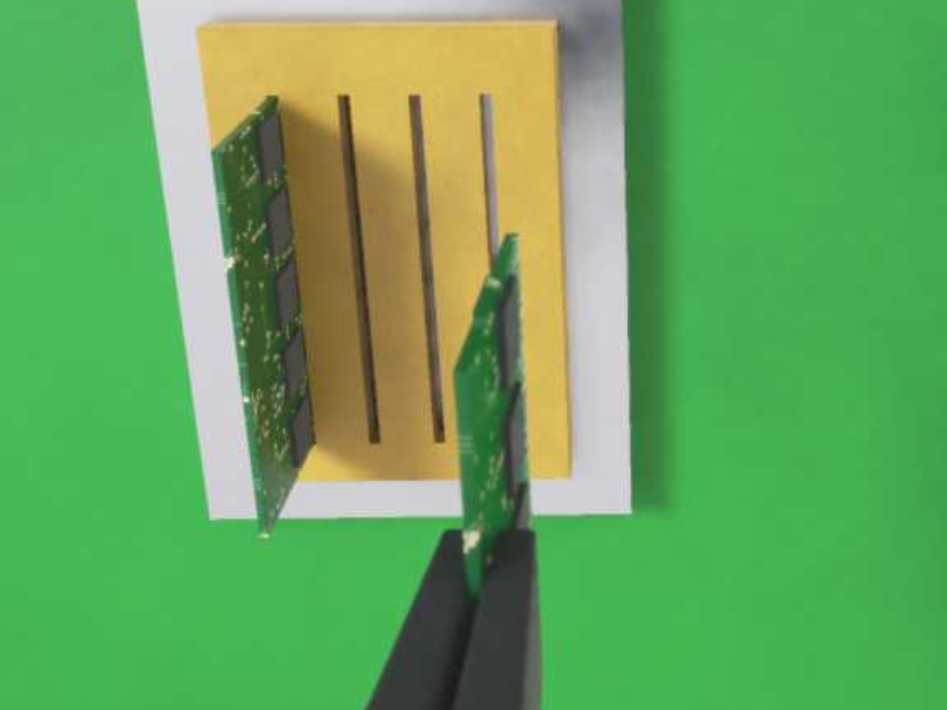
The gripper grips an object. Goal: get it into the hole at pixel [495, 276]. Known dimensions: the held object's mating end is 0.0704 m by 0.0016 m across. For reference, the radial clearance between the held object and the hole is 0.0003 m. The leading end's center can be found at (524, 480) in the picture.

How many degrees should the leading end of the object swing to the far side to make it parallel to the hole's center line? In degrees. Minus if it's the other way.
0
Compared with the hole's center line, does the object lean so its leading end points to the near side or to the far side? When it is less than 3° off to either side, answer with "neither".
neither
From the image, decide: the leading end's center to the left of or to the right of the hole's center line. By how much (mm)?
11.9 mm right
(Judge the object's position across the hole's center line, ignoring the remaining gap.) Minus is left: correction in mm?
-11.9 mm
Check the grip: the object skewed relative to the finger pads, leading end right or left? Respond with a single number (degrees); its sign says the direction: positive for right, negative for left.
0
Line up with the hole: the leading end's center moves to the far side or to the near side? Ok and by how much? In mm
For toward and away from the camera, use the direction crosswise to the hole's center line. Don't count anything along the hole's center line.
6.9 mm to the far side
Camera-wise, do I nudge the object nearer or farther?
farther
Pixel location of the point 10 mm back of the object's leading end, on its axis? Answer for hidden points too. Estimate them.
(515, 521)
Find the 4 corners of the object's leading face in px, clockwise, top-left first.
(506, 243), (519, 243), (540, 689), (529, 689)
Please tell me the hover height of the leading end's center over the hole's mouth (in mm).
81.3
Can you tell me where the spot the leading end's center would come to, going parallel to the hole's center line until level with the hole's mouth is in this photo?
(564, 258)
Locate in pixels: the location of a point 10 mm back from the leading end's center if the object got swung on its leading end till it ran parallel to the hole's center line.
(517, 521)
